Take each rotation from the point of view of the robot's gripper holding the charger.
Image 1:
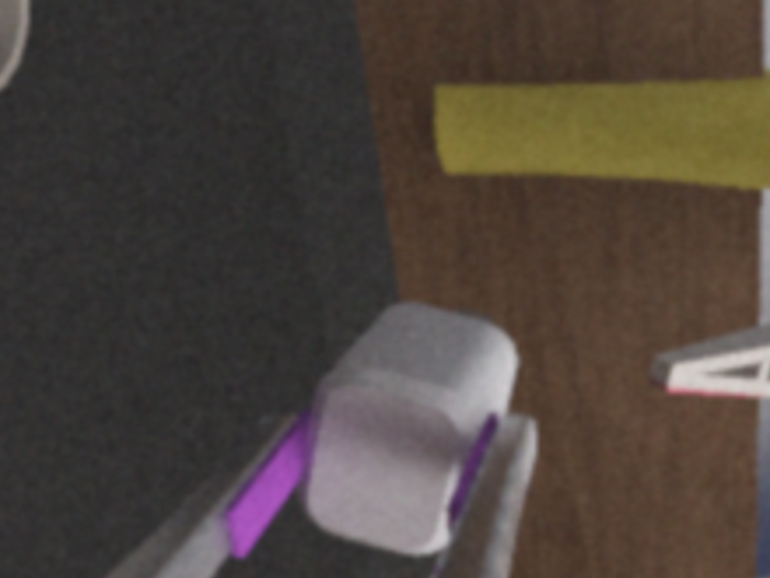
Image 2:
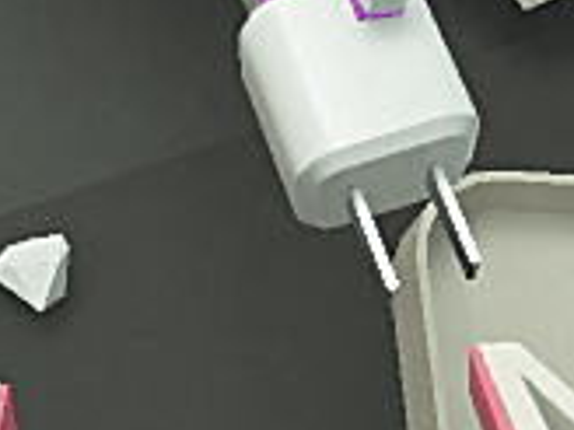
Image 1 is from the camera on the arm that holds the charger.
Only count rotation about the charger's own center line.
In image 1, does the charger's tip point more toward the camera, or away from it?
away
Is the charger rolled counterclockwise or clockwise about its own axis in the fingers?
clockwise
